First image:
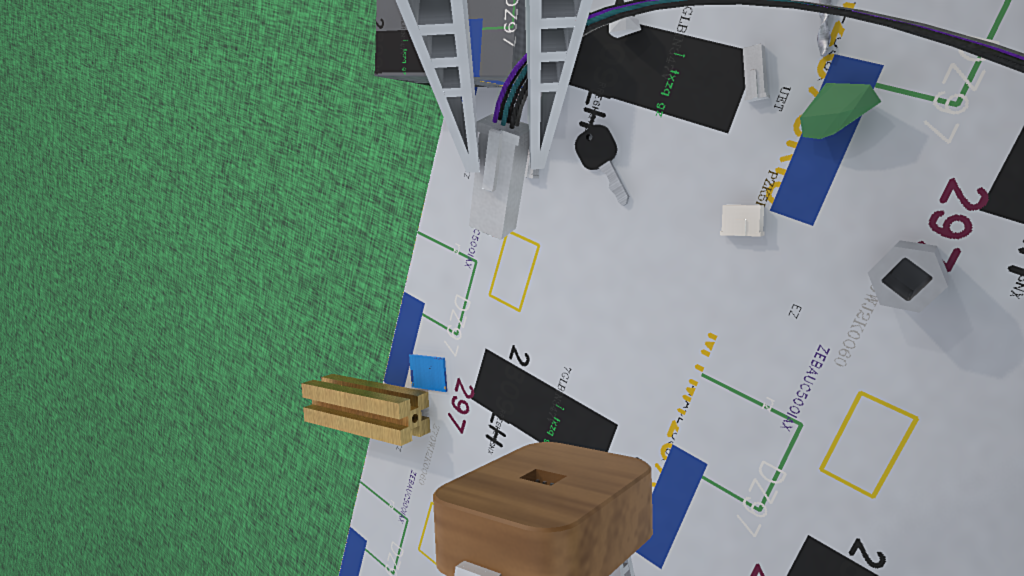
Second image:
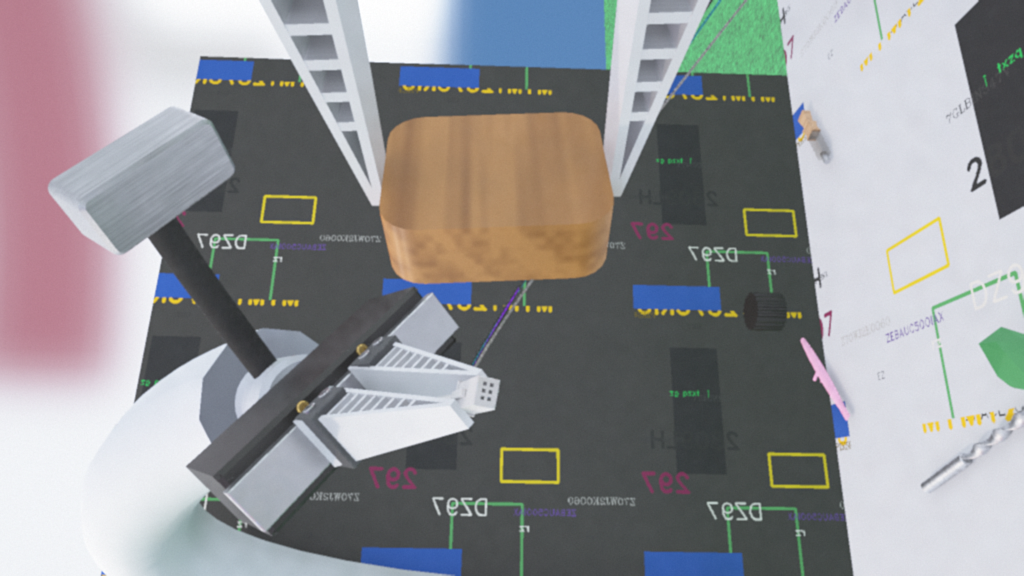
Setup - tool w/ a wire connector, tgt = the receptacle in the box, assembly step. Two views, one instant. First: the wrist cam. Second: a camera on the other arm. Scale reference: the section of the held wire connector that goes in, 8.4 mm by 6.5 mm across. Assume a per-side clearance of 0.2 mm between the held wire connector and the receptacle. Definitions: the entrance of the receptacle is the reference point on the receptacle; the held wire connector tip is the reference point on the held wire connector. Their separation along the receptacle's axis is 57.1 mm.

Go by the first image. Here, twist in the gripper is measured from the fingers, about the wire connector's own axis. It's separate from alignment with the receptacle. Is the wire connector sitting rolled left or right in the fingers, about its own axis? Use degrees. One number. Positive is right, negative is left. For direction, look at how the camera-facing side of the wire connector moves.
-32

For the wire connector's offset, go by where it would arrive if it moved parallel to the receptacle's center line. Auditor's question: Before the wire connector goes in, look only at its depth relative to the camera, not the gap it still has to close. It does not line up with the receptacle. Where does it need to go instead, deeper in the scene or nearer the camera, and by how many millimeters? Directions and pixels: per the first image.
Nearer the camera, 0.9 mm

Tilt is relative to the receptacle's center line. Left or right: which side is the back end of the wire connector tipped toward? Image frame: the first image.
Right

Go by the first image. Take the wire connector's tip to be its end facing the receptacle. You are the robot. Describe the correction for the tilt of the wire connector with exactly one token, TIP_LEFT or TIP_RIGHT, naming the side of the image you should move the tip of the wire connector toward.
TIP_RIGHT

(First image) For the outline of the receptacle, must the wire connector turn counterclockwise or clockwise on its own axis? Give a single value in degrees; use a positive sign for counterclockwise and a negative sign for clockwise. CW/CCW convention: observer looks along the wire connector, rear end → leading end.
-9

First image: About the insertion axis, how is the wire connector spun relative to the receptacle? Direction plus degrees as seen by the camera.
CCW 9°

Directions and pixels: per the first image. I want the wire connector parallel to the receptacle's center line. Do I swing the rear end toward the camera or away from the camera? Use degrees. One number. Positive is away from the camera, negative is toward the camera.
31

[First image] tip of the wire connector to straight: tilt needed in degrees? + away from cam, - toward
-31°
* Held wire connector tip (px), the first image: (492, 228)
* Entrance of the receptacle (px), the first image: (543, 476)
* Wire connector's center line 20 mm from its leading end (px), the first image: (503, 144)
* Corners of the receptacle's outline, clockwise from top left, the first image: (518, 478), (535, 468), (567, 475), (550, 485)
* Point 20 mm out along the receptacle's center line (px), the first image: (540, 391)
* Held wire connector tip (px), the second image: (486, 392)
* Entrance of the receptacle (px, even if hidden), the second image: (497, 225)
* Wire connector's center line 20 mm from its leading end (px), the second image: (468, 397)
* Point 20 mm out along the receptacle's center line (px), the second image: (500, 283)
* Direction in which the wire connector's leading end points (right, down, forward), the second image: [0.31, -0.23, -0.92]
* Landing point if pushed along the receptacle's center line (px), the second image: (476, 251)
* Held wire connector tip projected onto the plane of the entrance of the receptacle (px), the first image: (502, 476)

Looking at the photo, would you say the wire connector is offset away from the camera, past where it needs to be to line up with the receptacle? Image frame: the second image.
No

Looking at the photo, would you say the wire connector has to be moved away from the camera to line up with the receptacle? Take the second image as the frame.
Yes

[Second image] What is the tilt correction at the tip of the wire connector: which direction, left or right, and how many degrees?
Left, 17°

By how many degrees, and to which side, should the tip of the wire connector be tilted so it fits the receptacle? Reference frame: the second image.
17° to the left
